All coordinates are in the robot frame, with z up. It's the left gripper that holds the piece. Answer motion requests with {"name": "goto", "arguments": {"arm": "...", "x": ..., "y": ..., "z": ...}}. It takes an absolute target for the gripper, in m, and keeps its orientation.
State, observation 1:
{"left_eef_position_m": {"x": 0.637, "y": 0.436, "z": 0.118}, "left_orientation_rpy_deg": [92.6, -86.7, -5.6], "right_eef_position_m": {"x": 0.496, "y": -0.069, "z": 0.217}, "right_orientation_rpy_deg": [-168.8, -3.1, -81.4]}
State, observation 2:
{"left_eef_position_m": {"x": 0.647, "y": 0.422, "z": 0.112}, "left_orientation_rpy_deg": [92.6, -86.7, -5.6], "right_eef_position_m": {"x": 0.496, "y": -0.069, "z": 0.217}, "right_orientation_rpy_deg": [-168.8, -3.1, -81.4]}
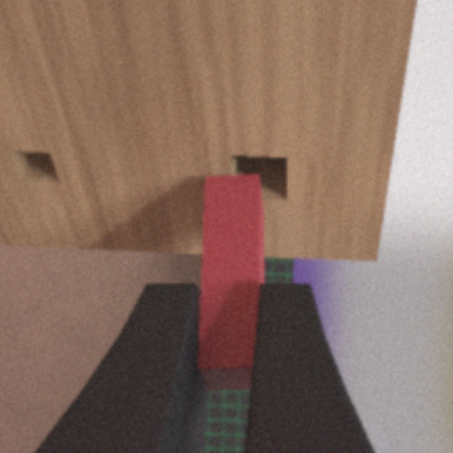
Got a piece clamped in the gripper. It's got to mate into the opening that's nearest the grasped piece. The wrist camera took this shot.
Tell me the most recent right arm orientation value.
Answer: [-168.8, -3.1, -81.4]

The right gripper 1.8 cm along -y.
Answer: {"name": "goto", "arguments": {"arm": "right", "x": 0.496, "y": -0.087, "z": 0.217}}
